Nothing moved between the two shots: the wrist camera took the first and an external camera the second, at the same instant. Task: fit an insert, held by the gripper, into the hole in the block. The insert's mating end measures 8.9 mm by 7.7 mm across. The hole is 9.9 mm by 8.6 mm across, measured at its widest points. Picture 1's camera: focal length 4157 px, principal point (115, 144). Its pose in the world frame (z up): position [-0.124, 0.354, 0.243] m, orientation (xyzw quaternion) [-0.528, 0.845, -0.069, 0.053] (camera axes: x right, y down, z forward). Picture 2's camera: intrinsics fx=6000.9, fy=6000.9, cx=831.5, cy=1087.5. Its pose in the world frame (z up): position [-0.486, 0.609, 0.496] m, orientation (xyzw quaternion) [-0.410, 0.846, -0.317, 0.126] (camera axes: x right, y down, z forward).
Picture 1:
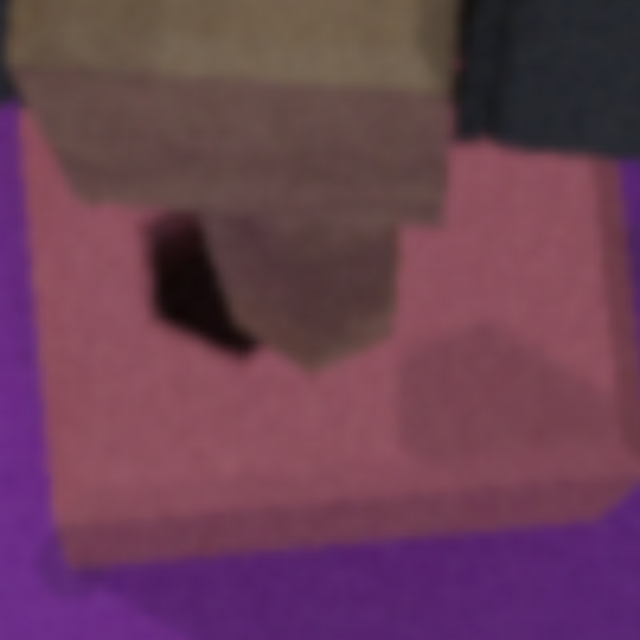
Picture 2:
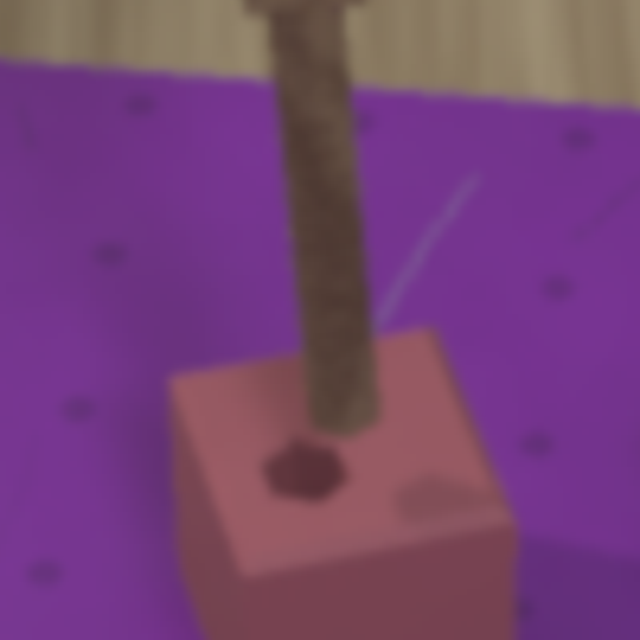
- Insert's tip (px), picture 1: (317, 284)
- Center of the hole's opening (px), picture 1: (234, 262)
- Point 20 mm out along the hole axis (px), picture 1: (239, 200)
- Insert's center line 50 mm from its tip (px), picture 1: (285, 98)
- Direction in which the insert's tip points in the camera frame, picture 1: [0.07, 0.17, 0.98]
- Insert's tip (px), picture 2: (344, 410)
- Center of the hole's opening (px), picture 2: (305, 469)
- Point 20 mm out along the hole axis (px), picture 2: (302, 335)
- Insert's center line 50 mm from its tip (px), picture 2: (309, 58)
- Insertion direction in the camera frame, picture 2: [-0.05, 0.64, 0.77]
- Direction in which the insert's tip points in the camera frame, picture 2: [0.01, 0.63, 0.78]
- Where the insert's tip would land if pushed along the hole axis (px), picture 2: (345, 481)
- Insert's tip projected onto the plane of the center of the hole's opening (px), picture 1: (311, 314)
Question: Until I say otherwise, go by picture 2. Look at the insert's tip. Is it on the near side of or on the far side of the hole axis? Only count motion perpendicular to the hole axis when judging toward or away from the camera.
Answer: Near side
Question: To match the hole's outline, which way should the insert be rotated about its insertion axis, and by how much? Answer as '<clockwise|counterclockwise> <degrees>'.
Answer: counterclockwise 10
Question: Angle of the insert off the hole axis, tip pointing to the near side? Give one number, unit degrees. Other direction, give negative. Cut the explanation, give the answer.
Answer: -1
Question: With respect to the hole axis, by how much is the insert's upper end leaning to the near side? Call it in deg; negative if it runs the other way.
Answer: 1
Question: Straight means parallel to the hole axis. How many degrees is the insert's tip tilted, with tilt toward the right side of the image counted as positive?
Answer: 3°
